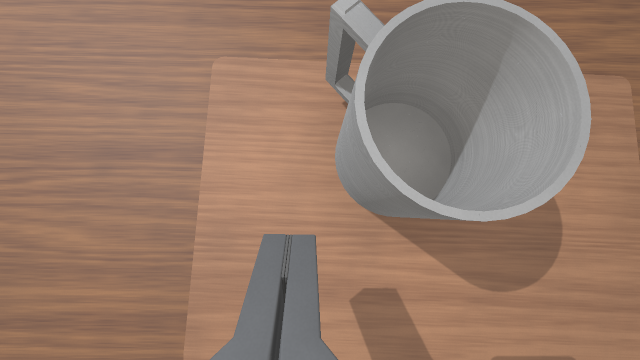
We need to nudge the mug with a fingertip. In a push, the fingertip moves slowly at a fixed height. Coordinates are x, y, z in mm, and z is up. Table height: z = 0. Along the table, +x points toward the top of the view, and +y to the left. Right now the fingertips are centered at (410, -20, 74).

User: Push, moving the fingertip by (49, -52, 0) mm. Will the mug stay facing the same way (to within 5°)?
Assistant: Yes.

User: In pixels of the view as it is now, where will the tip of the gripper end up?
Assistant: (406, 140)

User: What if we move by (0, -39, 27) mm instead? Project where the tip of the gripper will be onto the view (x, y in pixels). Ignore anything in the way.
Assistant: (403, 263)

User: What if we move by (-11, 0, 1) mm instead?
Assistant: (290, 279)

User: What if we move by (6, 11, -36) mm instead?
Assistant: (278, 232)
